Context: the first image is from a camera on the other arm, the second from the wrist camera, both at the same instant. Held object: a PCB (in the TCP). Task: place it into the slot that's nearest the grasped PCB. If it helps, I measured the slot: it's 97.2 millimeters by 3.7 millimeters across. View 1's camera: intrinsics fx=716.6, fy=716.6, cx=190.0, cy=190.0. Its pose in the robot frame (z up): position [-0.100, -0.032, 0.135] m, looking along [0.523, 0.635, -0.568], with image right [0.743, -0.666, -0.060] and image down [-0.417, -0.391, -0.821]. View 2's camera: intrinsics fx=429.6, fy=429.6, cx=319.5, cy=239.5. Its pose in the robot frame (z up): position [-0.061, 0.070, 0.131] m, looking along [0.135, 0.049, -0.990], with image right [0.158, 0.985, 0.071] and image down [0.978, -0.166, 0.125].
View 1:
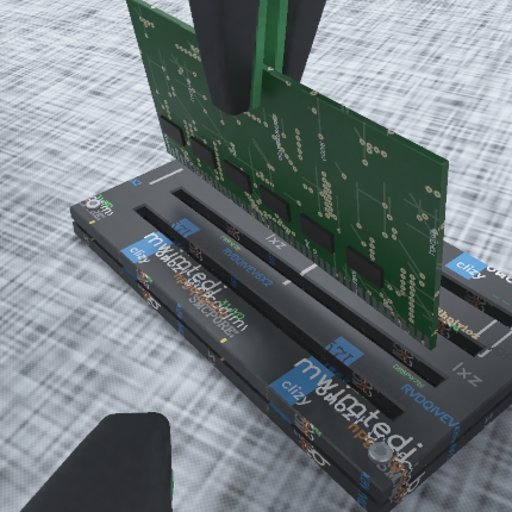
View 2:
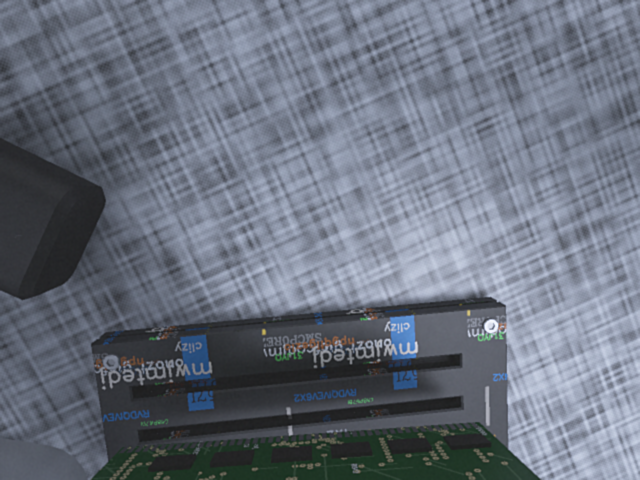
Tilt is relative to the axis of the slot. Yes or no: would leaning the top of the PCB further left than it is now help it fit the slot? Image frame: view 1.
no
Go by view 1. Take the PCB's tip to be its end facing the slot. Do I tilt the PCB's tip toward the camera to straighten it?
Yes.
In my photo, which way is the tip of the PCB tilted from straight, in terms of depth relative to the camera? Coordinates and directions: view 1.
Away from the camera
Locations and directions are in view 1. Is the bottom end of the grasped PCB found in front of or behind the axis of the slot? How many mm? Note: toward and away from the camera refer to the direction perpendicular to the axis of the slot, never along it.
2.2 mm in front
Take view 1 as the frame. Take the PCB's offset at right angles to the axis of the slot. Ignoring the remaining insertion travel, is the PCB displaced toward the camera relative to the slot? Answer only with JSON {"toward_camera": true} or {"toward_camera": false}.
{"toward_camera": true}
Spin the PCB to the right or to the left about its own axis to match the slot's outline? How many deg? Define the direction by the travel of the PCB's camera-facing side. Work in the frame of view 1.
1° right
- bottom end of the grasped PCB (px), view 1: (278, 232)
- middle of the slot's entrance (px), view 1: (284, 268)
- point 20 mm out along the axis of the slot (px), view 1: (286, 206)
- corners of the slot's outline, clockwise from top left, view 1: (172, 192), (181, 188), (443, 375), (432, 384)
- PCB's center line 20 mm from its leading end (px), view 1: (268, 173)
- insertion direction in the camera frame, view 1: [0.06, 0.82, 0.57]
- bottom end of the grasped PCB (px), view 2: (303, 437)
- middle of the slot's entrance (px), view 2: (303, 419)
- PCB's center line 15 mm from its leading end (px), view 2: (302, 463)
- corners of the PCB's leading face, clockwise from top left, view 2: (132, 446), (469, 422), (470, 428), (132, 452)
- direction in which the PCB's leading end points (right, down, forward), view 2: [-0.03, 0.06, 1.00]
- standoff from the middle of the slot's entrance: 13.5 mm
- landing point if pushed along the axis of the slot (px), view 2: (301, 410)
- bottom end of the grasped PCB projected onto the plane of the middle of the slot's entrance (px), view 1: (277, 273)
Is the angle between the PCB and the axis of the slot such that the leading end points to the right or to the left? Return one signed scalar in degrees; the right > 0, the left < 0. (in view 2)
+2
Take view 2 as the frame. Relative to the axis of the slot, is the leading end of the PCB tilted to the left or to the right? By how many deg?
2° right
